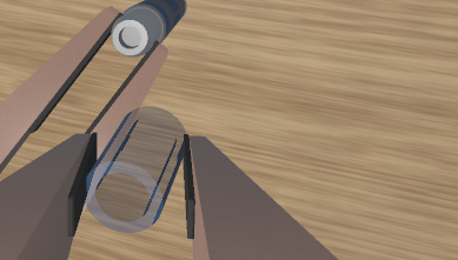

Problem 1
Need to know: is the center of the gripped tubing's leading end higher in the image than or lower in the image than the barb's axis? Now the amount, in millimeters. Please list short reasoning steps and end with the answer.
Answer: Leading end at (153, 137), barb at (129, 37)
Gap along the axis ≈ 3.9 mm
Pushed straight on, it lands at (154, 133)
Its miss has a component of 95.4 px down in the image
Scale that way ≈ 4.12 px/mm
Offset = 95.4 / 4.12 = 23.2 mm
So: Lower, 23.2 mm
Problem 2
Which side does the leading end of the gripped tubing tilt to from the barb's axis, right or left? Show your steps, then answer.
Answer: Leading end at (153, 137)
20 mm back along its center line: (130, 181)
If it were straight, that would be at (142, 163)
The difference has a component of 12.6 px left
At about 4.83 px/mm, that's 12.6 / 4.83 = 2.6 mm
Its rear end leans asin(2.6 / 20) = 7° that way, so its leading end points right
So: Right
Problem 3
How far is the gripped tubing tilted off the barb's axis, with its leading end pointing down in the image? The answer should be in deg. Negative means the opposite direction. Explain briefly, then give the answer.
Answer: Leading end at (153, 137)
20 mm back along its center line: (130, 181)
If it were straight, that would be at (142, 163)
The difference has a component of 20.1 px down in the image
At about 4.69 px/mm, that's 20.1 / 4.69 = 4.3 mm
Its rear end leans asin(4.3 / 20) = 12° that way, so its leading end points up in the image
So: -12
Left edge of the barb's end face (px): (112, 37)
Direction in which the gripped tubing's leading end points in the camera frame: [0.21, -0.35, 0.91]
